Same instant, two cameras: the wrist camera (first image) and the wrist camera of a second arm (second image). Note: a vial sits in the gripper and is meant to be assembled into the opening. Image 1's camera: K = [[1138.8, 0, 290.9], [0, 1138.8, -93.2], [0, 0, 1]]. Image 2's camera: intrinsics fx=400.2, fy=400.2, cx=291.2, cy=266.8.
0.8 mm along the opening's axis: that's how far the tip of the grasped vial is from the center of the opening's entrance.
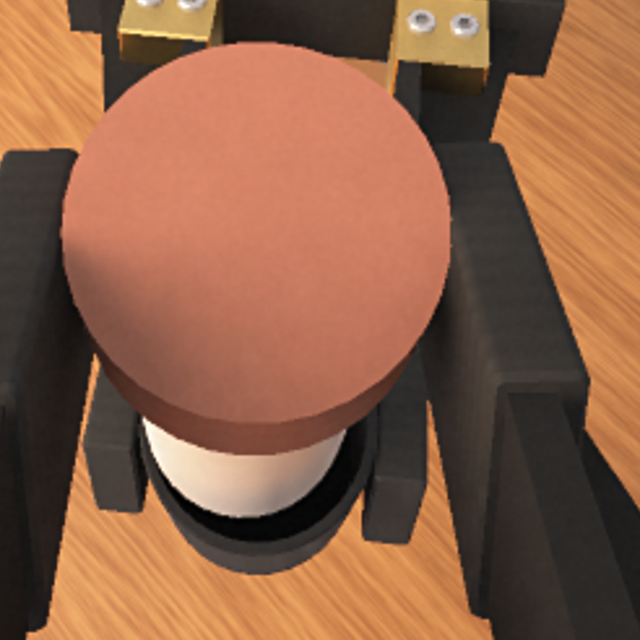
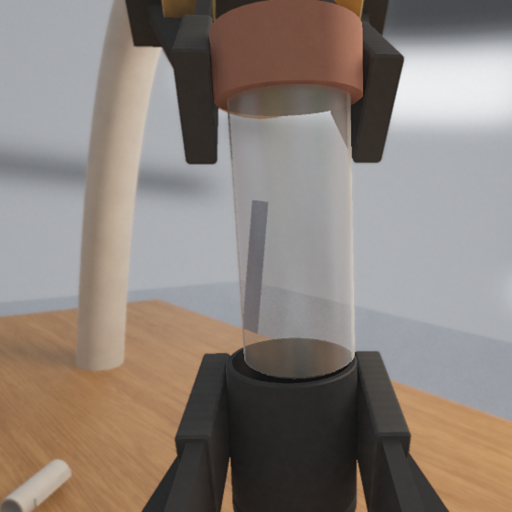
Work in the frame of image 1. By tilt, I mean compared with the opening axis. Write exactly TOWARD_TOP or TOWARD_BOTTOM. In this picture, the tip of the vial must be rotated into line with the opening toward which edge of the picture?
TOWARD_TOP

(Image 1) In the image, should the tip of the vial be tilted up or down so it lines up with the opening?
up

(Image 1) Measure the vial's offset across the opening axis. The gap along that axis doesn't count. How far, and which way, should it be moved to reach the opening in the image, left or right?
2 mm right

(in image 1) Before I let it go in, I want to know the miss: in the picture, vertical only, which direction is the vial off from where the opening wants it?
Up

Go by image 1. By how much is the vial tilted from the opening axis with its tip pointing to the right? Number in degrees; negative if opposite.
-1

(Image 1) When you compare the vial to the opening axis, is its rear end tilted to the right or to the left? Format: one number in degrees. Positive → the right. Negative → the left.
1

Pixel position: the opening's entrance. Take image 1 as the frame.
(259, 418)

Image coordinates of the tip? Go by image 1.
(245, 406)

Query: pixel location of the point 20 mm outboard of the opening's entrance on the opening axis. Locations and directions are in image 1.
(259, 389)

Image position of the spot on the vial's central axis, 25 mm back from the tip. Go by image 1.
(248, 360)

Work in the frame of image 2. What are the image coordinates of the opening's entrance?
(291, 358)

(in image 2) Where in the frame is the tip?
(299, 356)

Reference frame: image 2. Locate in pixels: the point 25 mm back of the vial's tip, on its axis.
(295, 257)

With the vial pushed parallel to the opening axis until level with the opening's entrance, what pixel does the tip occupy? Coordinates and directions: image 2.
(299, 359)

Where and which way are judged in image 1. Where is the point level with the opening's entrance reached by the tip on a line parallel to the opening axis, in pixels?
(245, 407)
